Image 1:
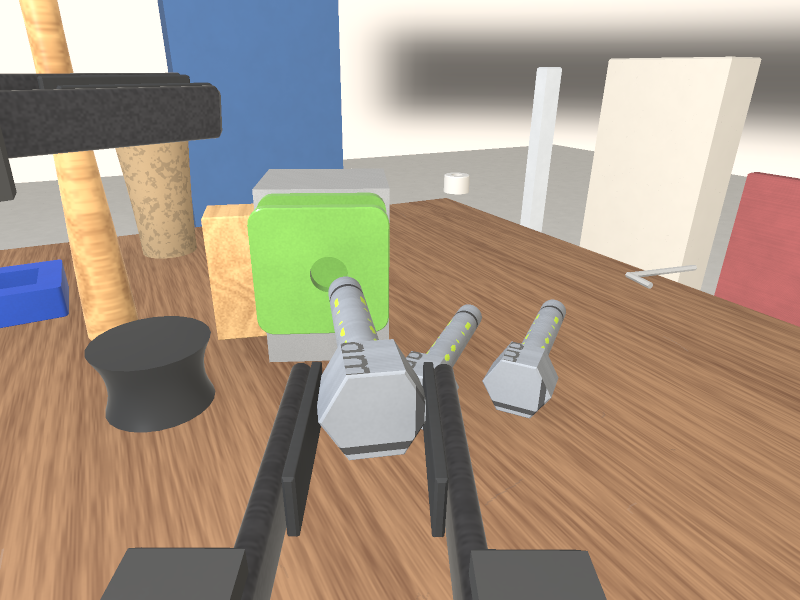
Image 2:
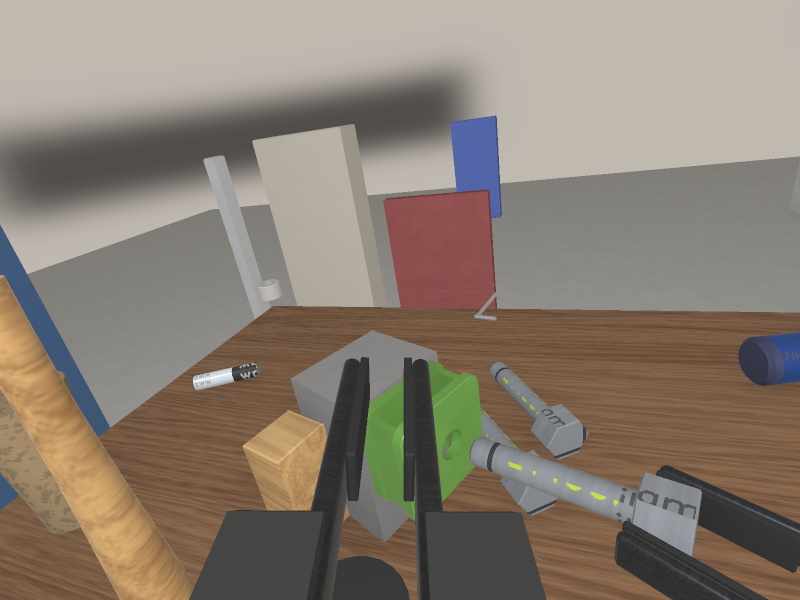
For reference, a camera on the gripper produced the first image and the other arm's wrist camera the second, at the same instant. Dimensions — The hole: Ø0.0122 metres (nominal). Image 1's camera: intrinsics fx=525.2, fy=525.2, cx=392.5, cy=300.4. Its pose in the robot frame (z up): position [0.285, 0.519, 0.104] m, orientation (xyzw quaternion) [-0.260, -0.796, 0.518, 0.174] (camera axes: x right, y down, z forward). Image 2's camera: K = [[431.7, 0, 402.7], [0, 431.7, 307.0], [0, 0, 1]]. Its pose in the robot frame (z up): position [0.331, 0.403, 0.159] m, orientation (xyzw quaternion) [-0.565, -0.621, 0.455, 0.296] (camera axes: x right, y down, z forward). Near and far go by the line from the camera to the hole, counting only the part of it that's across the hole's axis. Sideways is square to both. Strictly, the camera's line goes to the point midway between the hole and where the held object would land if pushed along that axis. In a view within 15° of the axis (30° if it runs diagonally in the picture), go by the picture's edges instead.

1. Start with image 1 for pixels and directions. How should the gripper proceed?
Tilt the grasped workpiece's tail end 6° left and 2° to the far side, pivoting on its tip. Move the grasped workpiece 5.3 mm left and 2.6 mm to the near side. Then guide it straight in.
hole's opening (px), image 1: [329, 274]
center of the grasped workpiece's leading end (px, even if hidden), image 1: [344, 291]
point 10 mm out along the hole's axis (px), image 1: [327, 286]
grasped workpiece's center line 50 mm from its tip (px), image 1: [364, 370]
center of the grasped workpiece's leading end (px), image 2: [475, 449]
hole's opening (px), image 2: [452, 444]
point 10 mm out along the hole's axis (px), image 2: [474, 455]
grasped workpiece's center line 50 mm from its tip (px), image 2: [621, 503]
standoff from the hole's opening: 6.4 mm
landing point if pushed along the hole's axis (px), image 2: [461, 443]
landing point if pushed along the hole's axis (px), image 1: [345, 283]
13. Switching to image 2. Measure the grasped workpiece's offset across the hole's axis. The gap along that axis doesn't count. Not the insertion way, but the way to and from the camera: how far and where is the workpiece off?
5.6 mm too far from the camera
